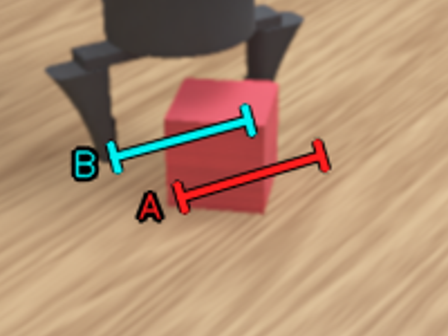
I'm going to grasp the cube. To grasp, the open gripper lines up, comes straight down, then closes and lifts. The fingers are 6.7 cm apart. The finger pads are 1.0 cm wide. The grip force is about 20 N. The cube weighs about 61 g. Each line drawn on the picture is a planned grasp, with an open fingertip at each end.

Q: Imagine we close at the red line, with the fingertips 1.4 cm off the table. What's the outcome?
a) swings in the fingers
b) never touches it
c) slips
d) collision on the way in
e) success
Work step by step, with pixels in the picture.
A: Open fingertips: [181, 197] and [321, 155]
Way in: clear.
The fingers overlap it by 2.7 cm from their tips.
They meet a corner or a slope.
That's too steep for friction to hold.
Answer: c
